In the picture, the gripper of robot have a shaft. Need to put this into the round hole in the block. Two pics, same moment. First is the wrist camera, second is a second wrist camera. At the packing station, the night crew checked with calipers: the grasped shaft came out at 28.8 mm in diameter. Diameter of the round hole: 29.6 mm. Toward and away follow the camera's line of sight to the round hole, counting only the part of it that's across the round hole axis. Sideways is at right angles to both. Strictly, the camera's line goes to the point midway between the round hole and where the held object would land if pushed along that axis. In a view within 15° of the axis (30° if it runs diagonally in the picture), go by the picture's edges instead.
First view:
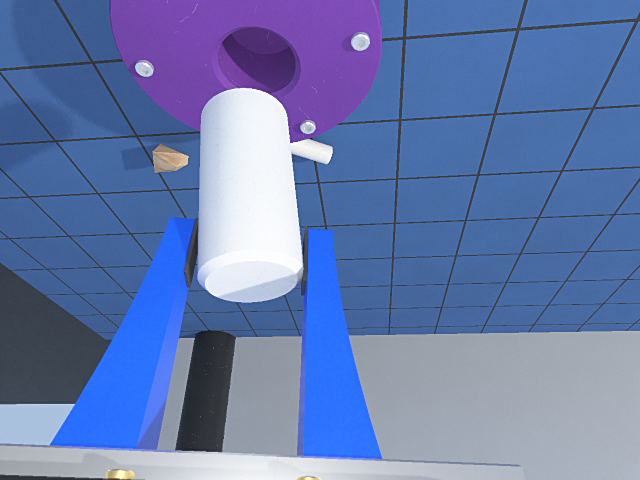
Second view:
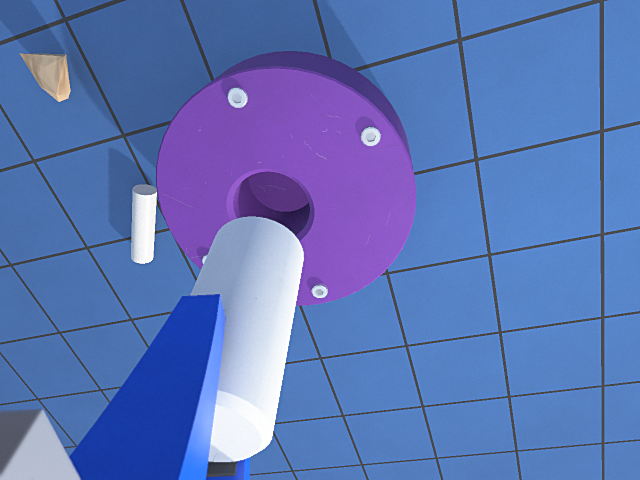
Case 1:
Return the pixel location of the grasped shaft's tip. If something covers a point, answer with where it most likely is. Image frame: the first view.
(244, 117)
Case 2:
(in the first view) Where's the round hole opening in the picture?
(256, 66)
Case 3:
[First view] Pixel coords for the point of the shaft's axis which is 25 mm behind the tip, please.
(247, 175)
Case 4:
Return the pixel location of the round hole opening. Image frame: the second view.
(270, 210)
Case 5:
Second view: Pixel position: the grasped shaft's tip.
(259, 249)
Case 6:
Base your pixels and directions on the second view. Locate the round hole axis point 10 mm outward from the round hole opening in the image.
(265, 222)
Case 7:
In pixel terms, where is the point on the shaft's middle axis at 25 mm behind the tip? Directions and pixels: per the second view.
(242, 306)
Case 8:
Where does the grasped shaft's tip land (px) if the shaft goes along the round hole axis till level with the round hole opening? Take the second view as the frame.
(276, 207)
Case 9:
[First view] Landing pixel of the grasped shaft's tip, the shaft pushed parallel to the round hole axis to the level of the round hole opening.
(253, 60)
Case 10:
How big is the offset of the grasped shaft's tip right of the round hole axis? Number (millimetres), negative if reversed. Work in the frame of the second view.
1.7
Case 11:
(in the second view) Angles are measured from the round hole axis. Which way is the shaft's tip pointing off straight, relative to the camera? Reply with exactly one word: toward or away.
toward
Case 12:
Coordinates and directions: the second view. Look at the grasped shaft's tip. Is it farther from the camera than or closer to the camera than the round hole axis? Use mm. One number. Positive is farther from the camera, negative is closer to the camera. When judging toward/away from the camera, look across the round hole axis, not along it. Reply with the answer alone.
-2.2
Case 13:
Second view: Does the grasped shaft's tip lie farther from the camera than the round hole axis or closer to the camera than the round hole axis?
Closer
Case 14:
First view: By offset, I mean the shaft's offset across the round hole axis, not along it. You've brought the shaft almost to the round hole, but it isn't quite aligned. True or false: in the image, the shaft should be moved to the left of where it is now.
False
